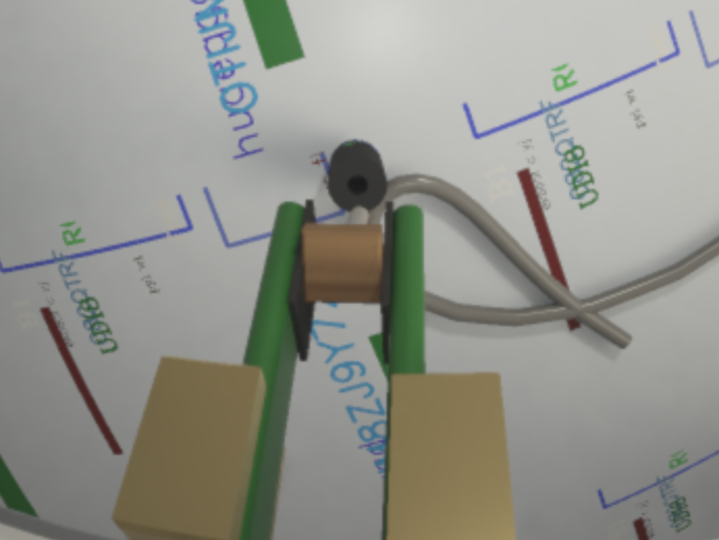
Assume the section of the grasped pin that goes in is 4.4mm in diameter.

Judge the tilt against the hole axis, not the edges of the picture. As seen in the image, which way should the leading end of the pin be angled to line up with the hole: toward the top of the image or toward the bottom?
top
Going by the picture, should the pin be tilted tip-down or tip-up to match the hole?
tip-up
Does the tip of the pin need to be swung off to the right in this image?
No.
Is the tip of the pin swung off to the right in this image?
Yes.
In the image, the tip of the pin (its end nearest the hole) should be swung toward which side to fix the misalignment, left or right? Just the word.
left
